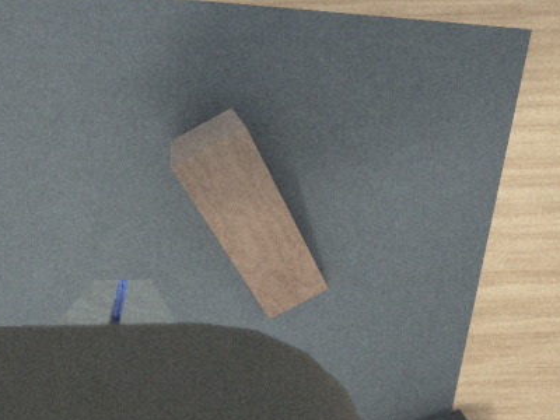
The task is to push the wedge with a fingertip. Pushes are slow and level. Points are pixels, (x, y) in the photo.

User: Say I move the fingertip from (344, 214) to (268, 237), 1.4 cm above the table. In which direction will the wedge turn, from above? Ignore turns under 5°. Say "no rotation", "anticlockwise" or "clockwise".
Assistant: clockwise

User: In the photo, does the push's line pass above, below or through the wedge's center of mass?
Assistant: Below it

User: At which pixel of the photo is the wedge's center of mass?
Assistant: (240, 200)

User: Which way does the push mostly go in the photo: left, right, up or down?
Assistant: left
